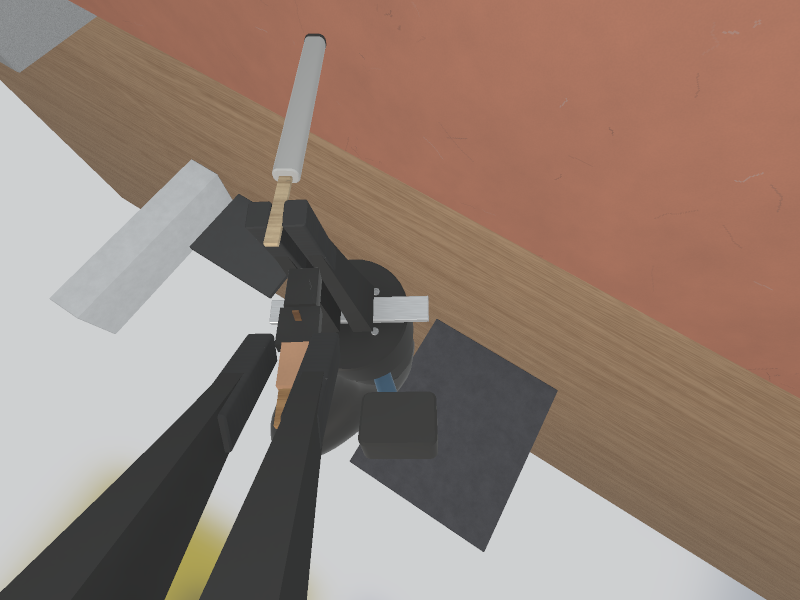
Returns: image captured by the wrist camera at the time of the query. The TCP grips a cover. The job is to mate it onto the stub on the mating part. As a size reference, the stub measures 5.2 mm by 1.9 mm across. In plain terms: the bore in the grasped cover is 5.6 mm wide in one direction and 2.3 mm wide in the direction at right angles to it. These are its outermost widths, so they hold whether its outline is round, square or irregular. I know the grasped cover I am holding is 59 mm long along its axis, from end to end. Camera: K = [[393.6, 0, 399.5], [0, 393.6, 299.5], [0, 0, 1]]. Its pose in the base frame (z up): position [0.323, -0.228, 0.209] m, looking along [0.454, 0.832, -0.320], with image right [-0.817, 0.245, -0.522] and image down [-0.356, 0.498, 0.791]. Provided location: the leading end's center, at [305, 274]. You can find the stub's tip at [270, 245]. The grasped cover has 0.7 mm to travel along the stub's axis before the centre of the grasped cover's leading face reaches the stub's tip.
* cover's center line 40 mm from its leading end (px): [295, 369]
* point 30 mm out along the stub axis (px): [254, 321]
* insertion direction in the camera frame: [0.00, -0.86, 0.51]
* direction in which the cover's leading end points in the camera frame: [-0.05, -0.81, 0.59]
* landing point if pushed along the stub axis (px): [306, 272]
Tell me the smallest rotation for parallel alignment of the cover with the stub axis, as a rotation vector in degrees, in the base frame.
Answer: [-4, 5, -2]
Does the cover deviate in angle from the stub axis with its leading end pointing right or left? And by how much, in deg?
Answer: left, 1.4°
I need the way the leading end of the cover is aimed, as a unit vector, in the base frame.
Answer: [0.60, 0.08, -0.80]
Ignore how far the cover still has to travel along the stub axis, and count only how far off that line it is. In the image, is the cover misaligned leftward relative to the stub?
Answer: No
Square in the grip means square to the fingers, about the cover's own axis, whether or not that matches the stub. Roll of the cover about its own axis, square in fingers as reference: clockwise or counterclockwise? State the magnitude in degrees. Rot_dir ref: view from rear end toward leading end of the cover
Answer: 0.0°
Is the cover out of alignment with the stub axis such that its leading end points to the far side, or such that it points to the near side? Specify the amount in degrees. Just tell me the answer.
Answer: far side, 6.2°
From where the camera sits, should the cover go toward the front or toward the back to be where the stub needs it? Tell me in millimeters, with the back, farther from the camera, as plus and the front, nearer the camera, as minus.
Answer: -12.6 mm
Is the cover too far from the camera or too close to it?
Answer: Too far from the camera, by 12.6 mm.
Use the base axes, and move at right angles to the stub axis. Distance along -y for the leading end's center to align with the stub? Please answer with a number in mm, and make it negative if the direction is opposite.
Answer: 18.2
